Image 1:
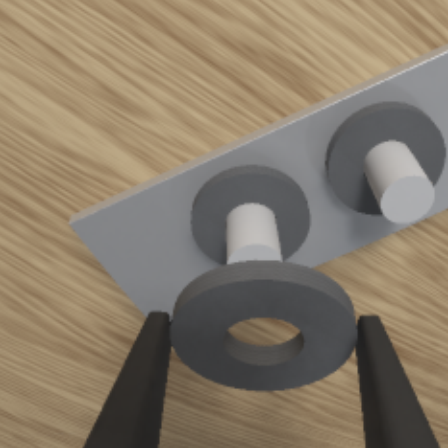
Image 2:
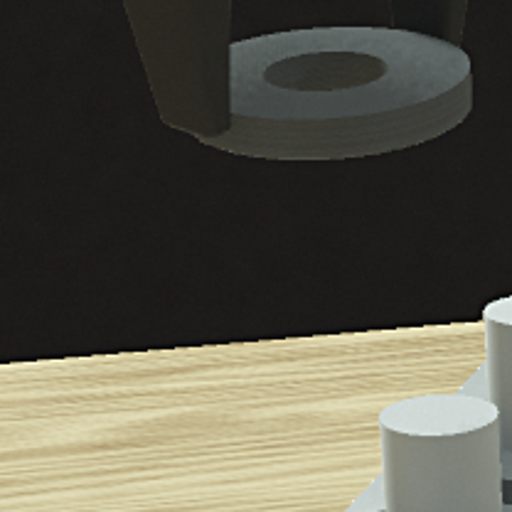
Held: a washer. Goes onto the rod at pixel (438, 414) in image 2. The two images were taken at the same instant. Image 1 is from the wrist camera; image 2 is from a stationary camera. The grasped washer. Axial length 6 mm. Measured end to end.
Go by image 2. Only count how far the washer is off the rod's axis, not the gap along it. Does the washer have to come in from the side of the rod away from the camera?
Yes
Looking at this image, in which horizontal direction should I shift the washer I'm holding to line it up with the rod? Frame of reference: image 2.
To the right.
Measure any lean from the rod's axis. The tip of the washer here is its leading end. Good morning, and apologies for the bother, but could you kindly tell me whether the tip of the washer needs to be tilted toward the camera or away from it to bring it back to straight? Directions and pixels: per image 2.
Toward
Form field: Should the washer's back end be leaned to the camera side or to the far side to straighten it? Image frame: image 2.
The back end should be leaned 7° to the far side.
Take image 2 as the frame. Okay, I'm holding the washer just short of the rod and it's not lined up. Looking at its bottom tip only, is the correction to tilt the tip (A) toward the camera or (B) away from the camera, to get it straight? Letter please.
A
